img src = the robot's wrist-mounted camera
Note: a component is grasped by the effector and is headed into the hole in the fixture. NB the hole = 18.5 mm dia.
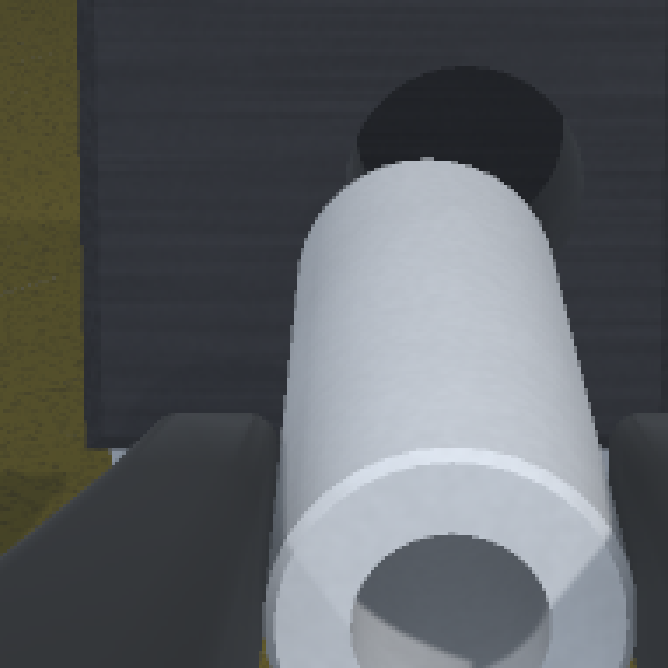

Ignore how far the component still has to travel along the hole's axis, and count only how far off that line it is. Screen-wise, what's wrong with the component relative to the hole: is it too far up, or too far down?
It's too far down on the screen.
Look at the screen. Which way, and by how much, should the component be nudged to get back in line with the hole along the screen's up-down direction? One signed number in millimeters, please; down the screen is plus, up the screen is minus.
-1.5 mm
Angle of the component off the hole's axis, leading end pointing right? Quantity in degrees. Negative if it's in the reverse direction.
-1
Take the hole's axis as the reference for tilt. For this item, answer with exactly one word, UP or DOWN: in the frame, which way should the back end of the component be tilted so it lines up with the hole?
UP
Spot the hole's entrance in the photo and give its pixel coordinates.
(465, 183)
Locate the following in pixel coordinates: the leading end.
(426, 283)
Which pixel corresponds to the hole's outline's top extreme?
(465, 66)
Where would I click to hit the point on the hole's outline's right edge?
(583, 183)
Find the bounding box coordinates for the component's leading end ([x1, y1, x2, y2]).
[298, 160, 553, 402]
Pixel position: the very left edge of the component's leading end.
(298, 284)
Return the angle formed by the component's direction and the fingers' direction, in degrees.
5
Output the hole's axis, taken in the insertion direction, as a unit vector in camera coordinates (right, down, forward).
[0.00, -0.13, 0.99]
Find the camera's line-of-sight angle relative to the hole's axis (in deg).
12
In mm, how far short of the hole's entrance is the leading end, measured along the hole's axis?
Unclear when looking along the axis: about 16 to 34 mm. A look from the side would settle it.
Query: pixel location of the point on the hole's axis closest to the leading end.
(474, 261)
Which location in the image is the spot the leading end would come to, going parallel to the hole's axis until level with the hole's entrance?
(424, 201)
